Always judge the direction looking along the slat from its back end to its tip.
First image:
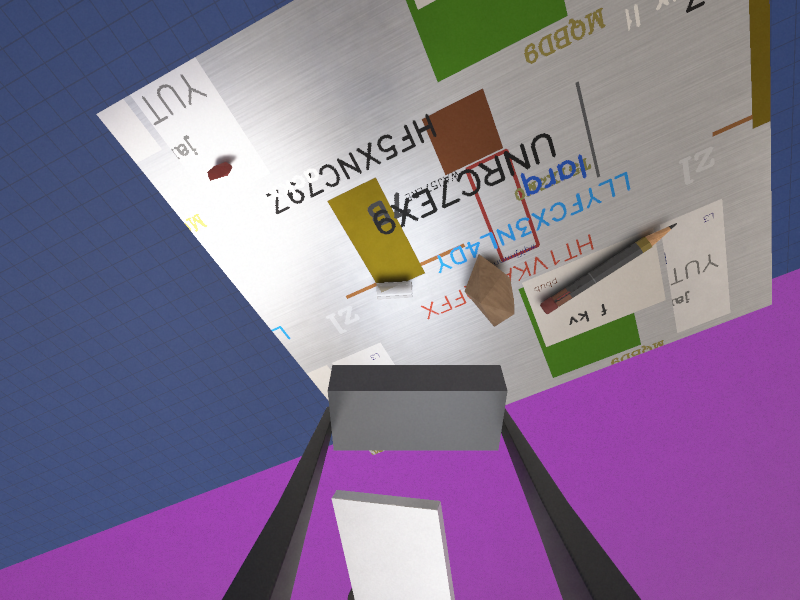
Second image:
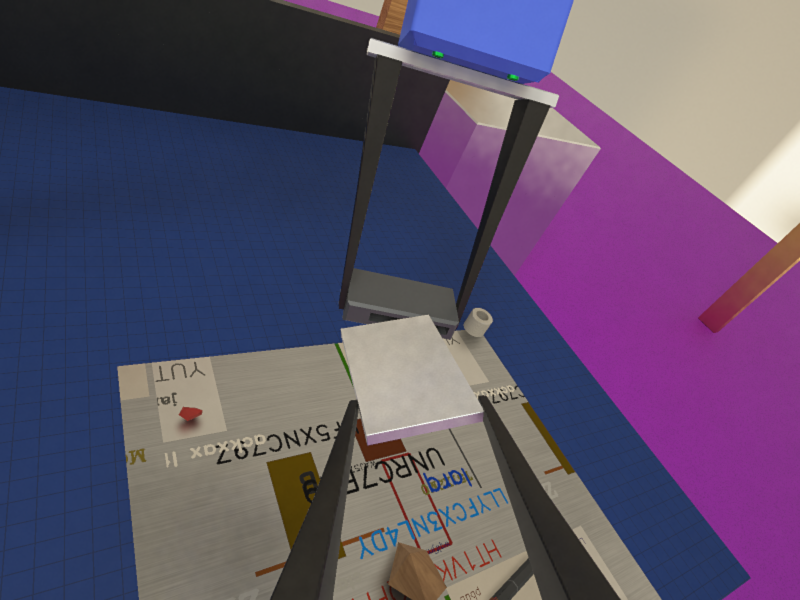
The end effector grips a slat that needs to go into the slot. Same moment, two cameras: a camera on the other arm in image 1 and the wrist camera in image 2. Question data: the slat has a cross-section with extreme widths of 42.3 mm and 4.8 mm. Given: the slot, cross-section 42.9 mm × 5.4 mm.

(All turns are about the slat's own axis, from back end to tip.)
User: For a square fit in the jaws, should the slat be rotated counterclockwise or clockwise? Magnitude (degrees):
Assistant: 1° clockwise
